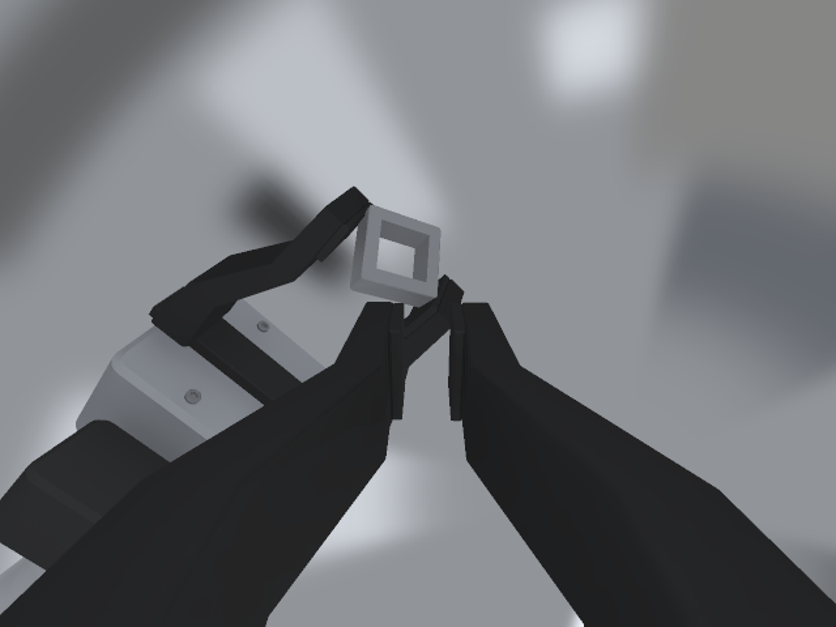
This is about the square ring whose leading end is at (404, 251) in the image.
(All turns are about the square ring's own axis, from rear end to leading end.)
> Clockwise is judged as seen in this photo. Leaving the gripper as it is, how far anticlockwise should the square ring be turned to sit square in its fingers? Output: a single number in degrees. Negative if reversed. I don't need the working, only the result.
-30
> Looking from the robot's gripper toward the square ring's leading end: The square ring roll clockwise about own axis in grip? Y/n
yes
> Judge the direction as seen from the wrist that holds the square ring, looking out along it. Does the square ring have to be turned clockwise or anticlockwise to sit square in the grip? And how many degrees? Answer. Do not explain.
anticlockwise, 30°
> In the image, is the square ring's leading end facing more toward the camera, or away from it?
toward
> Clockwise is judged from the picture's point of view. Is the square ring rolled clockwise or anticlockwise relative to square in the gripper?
anticlockwise
